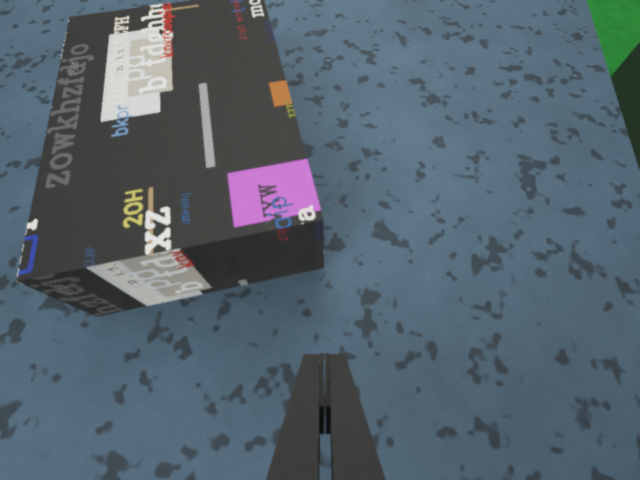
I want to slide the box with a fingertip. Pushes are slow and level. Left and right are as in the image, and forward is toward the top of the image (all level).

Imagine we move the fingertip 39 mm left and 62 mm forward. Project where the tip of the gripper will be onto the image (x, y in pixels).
(217, 189)

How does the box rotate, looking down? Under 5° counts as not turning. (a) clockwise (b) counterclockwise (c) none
c

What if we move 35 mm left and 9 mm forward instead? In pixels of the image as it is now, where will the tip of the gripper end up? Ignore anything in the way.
(206, 335)

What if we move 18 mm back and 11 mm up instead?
(324, 438)

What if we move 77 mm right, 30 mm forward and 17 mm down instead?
(531, 284)

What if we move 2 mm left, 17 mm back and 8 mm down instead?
(316, 430)

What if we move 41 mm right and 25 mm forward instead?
(452, 283)
